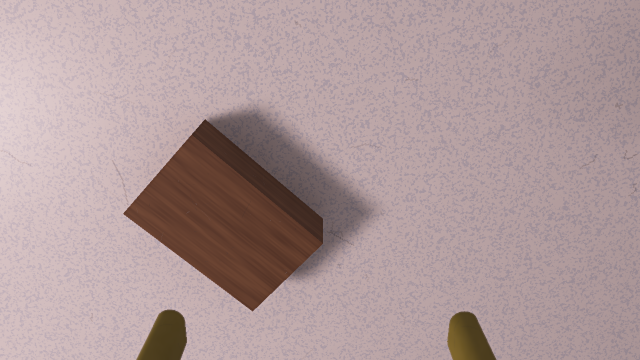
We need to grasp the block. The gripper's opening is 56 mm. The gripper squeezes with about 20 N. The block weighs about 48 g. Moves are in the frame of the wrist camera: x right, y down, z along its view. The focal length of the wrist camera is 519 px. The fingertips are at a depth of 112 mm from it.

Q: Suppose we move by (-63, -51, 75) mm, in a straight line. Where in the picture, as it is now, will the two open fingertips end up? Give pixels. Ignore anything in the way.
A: (66, 127) and (222, 128)

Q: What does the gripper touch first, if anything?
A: Nothing
